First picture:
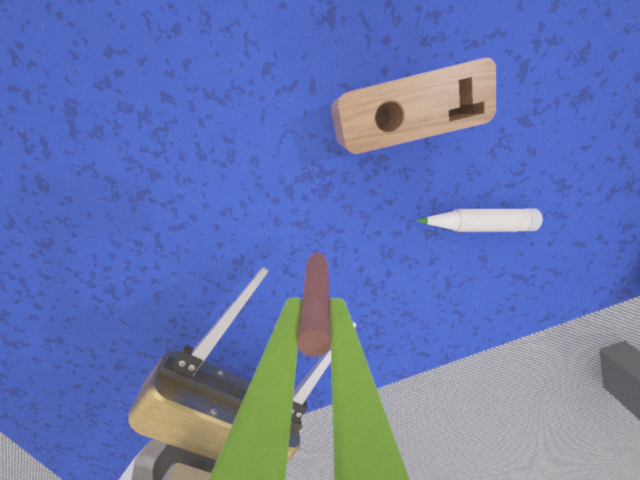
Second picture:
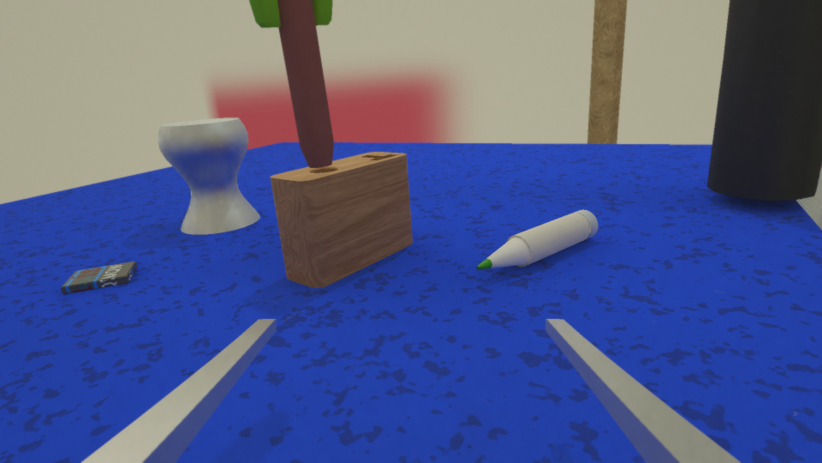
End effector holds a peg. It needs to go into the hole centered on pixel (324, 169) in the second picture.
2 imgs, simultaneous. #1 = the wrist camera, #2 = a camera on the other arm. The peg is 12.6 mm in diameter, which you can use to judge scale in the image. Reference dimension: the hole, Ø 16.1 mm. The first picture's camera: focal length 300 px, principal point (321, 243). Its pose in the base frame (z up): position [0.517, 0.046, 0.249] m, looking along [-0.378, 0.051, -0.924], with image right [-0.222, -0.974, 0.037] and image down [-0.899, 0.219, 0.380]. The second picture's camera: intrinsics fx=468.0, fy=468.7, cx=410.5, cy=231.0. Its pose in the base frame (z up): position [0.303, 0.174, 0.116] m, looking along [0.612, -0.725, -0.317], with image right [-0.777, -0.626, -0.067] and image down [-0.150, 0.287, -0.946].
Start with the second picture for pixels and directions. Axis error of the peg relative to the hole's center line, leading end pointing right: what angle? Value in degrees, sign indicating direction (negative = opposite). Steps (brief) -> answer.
Leading end at (320, 165)
50 mm back along its center line: (296, 21)
If it were straight, that would be at (302, 20)
The difference has a component of 5.6 px left
At about 2.98 px/mm, that's 5.6 / 2.98 = 1.9 mm
Its back end leans asin(1.9 / 50) = 2° that way, so its leading end points right
So: 2
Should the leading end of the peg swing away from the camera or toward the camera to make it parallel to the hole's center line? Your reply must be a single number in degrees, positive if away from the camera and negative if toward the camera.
-1
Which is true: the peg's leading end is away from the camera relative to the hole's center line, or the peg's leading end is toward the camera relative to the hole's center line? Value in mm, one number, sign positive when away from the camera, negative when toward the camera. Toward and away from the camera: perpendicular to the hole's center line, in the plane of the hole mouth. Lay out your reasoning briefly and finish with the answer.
The second picture: leading end at (320, 165), hole at (324, 169)
The first picture: leading end at (317, 258), hole at (389, 117)
Let g be the gap along the axis, d the offset away from the second picture's camera, and s the offset to the right in the second picture
s ≈ -1.3 mm
In the second picture it looks 1.8 mm out along the axis: 0.98 g + 0.18 d = 1.8
In the first picture it looks 77.3 mm across the axis (down is positive): -0.88 d + 0.48 s = 77.3
Solving: g = 18.1 mm, d = -88.6 mm
So: -88.6
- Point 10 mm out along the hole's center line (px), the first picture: (394, 116)
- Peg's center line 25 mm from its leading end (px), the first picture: (316, 279)
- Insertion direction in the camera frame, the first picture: [-0.04, -0.38, 0.92]
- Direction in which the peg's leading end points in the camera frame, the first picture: [0.00, -0.38, 0.93]
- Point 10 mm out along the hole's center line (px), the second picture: (321, 152)
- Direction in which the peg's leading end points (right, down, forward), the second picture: [0.10, 0.94, 0.34]
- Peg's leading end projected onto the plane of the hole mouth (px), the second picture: (326, 210)
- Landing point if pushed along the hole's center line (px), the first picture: (316, 247)
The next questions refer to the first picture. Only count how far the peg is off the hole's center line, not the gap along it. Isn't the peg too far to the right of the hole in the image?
No
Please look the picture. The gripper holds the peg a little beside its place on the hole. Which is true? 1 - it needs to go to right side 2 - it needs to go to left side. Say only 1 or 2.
1
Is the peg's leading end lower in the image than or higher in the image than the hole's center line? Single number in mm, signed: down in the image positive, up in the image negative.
78.8
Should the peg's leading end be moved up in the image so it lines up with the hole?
Yes
